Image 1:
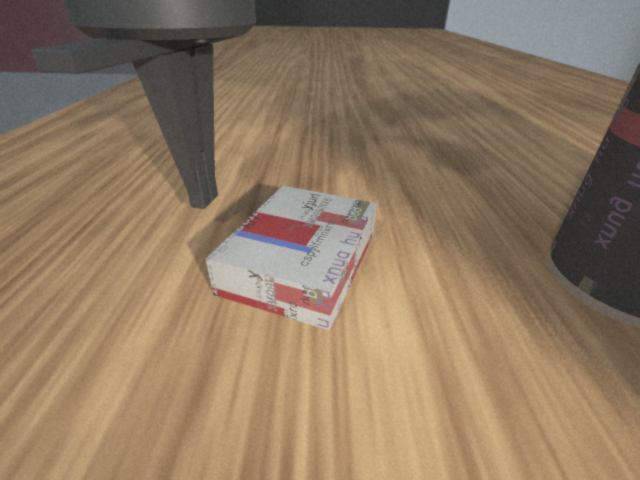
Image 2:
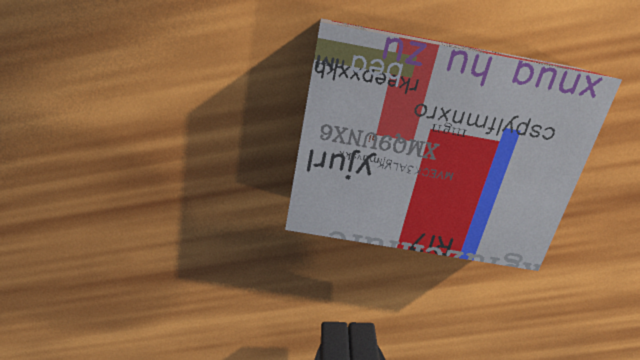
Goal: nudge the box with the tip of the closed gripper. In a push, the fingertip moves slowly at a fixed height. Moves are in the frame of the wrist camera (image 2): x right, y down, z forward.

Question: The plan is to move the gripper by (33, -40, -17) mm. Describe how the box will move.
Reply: It slides, and turns counterclockwise by about 20° (seen from above).

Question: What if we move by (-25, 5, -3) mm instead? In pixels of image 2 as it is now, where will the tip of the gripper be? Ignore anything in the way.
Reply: (266, 352)

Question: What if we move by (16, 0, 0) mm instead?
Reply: (399, 332)

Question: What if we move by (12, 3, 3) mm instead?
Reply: (383, 338)

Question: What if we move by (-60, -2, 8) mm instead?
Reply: (168, 319)

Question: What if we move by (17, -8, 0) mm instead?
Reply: (399, 307)
